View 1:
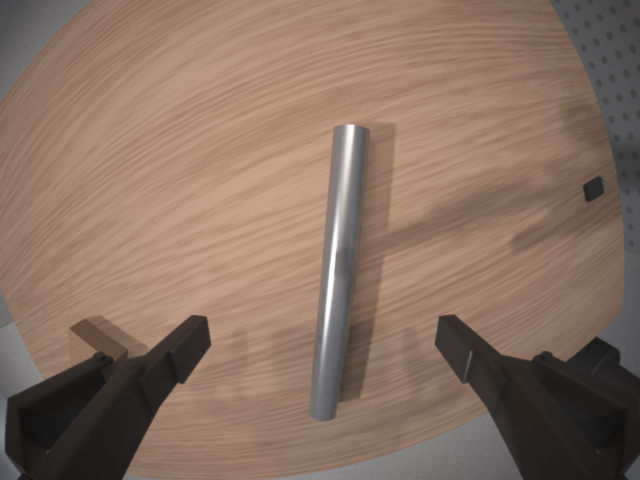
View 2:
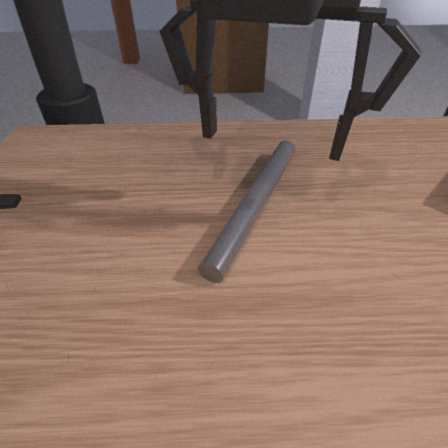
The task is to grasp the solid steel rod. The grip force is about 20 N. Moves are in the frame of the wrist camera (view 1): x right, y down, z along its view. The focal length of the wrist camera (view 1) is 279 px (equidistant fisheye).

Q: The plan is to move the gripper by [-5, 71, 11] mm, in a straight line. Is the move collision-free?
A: Yes
